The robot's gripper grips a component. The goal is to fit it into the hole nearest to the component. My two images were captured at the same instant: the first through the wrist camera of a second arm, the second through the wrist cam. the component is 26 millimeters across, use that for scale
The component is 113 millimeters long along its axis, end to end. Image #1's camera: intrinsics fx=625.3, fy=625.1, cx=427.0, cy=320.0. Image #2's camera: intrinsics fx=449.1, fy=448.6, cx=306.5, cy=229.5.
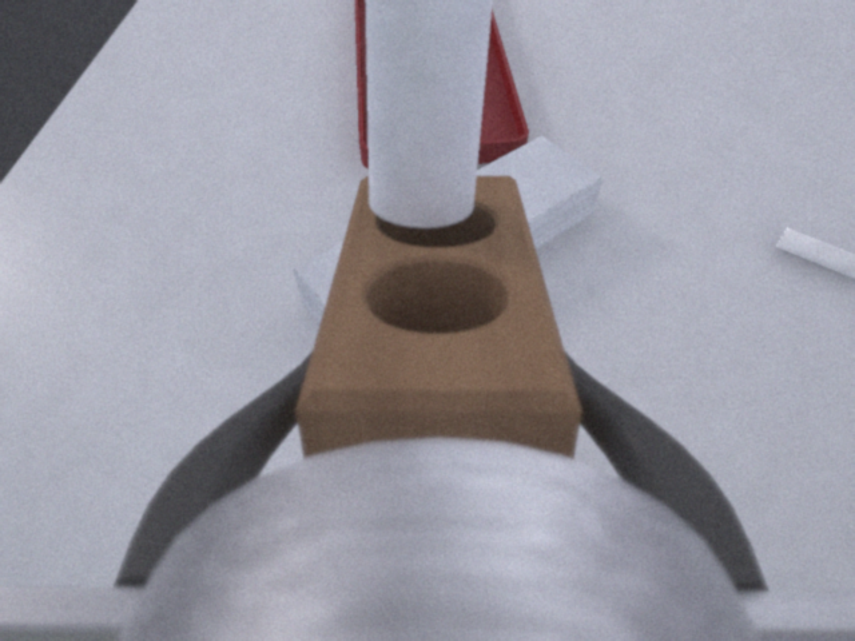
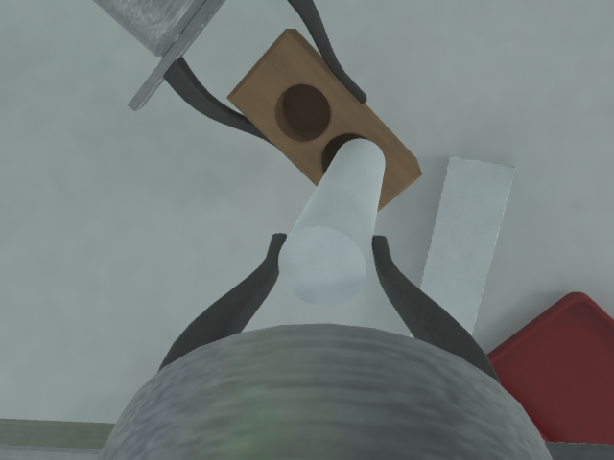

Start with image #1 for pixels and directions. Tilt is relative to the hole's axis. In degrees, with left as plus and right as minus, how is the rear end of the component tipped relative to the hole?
-3°

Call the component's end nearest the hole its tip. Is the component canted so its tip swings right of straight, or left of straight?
Left

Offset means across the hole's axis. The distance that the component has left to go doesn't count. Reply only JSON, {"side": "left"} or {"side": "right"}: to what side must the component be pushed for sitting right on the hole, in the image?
{"side": "right"}

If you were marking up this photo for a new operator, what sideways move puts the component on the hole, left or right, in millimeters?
Right, 4 mm

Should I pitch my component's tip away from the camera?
No.

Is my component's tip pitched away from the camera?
Yes.

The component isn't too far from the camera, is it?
Yes, it is.

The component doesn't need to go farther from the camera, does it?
No, it doesn't.

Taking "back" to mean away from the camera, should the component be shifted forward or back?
forward
